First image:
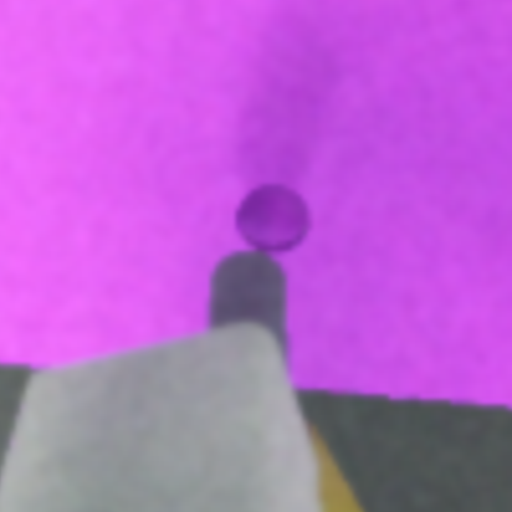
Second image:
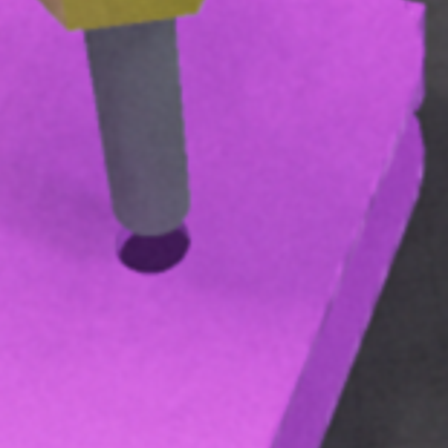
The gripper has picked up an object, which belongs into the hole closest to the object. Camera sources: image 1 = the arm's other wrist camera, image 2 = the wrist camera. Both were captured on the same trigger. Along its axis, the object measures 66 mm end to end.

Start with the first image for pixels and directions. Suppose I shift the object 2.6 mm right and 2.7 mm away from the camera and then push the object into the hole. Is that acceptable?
Not yet. That move goes the wrong way. Tilt the object's rear end 5.1° towards the camera, pivoting on its tip. Move the object 2.6 mm right and 2.7 mm towards the camera. Then push it straight in.
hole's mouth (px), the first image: (273,219)
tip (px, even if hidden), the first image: (248,281)
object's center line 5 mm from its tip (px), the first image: (247,303)
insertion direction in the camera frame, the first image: [0.14, -0.27, 0.95]
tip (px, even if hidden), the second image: (151,205)
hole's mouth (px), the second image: (152,242)
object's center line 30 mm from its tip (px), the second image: (128,15)
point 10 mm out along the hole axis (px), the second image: (138,190)
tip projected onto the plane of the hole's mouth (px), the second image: (167,266)
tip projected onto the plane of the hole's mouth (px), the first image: (249,240)
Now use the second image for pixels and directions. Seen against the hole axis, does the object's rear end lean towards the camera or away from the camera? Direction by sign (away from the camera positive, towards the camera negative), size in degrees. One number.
-3.0
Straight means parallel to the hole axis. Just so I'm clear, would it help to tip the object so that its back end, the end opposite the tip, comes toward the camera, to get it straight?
No
